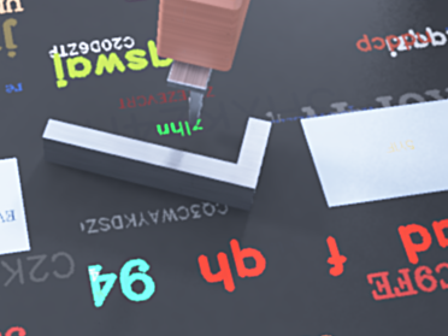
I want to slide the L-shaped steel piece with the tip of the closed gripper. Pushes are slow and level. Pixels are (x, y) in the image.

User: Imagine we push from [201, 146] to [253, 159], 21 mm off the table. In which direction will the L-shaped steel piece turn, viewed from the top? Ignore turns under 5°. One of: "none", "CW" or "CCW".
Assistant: none
